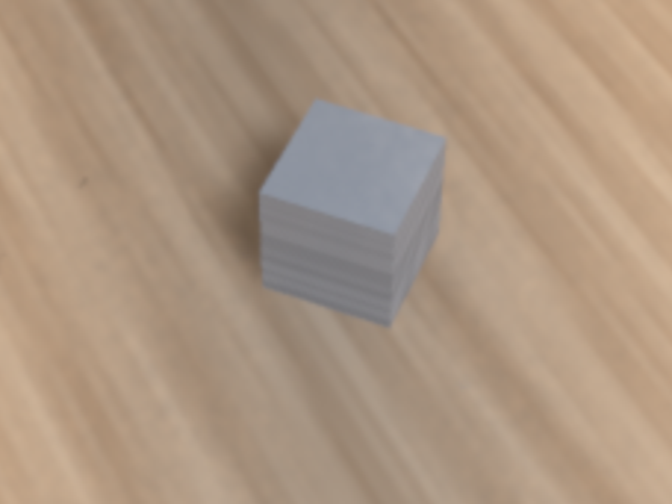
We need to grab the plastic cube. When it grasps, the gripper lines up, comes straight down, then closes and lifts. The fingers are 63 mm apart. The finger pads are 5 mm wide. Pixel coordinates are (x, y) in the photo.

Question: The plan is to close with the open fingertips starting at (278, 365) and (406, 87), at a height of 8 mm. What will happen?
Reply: It's held firmly, and lifts cleanly.
